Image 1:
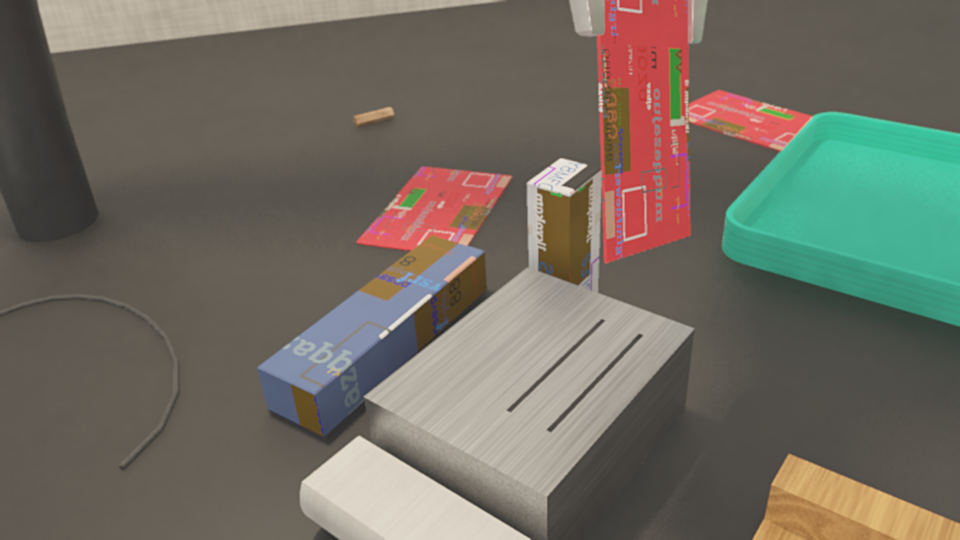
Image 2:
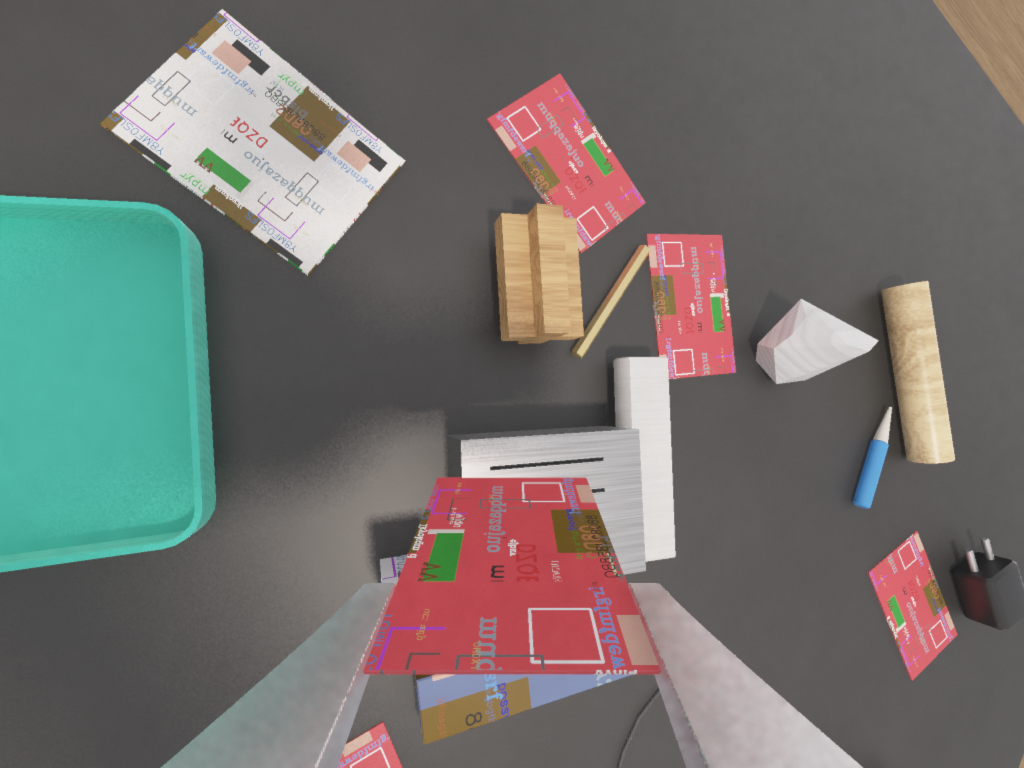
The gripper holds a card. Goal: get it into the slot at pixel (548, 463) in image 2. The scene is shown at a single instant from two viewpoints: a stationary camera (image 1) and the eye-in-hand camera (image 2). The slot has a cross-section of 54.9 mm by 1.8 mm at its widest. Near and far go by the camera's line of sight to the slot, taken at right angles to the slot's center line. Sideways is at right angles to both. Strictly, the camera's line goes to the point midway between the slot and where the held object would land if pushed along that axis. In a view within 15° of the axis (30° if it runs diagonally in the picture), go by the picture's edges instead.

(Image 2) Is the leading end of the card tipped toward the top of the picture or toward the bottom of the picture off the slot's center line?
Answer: up

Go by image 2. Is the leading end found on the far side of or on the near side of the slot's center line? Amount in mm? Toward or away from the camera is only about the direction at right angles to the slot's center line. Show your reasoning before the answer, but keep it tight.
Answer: Image 2: leading end at [511, 478], slot at [548, 463]
Image 1: leading end at [650, 248], slot at [598, 379]
Let g be the gap along the axis, d the offset away from image 2's camera, and s the offset downward in image 2
s ≈ 10.8 mm
In image 2 it looks -11.3 mm out along the axis: 0.39 g + 0.92 d - 0.06 s = -11.3
In image 1 it looks 40.9 mm out along the axis: 0.76 g - 0.38 d + 0.53 s = 40.9
Solving: g = 33.4 mm, d = -25.7 mm
Answer: near side, 25.7 mm

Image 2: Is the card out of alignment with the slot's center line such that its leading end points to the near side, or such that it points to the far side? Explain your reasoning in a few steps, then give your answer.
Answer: Leading end at [511, 478]
50 mm back along its center line: [511, 558]
If it were straight, that would be at [569, 507]
The difference has a component of 30.4 px to the near side
At about 3.55 px/mm, that's 30.4 / 3.55 = 8.6 mm
Its rear end leans asin(8.6 / 50) = 10° that way, so its leading end points to the far side
Answer: far side
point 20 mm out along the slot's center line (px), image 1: [600, 327]
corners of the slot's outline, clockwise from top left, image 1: [638, 334], [643, 335], [552, 431], [546, 429]
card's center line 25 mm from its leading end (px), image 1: [649, 166]
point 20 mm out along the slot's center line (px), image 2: [567, 469]
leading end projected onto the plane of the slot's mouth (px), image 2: [488, 466]
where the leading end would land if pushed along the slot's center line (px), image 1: [644, 334]
